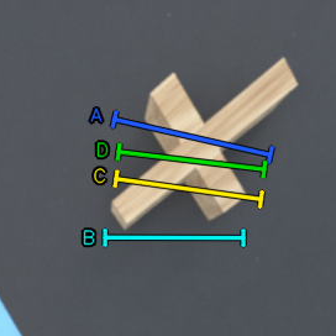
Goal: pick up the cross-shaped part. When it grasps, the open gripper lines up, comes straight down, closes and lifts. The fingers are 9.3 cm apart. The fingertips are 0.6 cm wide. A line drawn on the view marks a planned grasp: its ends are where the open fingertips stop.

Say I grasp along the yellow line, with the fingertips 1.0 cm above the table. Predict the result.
It's held firmly, and lifts cleanly.
